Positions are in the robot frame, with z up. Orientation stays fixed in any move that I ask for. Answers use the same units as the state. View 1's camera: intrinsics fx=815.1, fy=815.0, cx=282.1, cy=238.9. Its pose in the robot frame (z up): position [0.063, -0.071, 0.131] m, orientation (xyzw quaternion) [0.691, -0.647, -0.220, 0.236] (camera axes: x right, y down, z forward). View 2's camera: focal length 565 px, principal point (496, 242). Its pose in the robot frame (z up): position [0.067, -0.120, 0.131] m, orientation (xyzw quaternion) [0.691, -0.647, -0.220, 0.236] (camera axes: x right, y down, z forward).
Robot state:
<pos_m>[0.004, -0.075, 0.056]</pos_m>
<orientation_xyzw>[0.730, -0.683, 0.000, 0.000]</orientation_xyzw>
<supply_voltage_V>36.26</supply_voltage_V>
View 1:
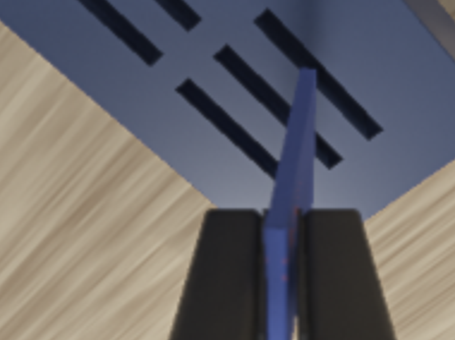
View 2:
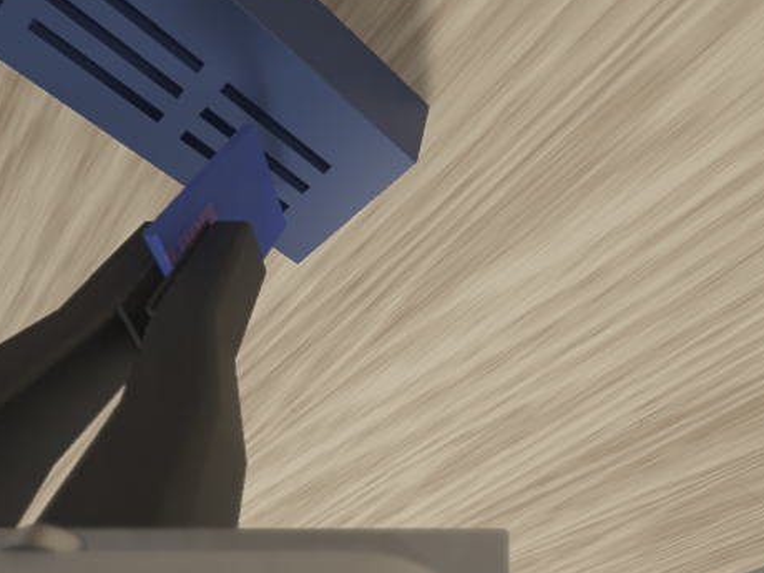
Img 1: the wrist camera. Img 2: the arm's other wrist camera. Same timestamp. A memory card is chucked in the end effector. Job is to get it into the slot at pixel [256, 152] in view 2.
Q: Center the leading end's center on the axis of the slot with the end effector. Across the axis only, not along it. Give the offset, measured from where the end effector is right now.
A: [0.002, 0.004, 0.000]

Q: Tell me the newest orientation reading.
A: [0.730, -0.683, 0.000, 0.000]
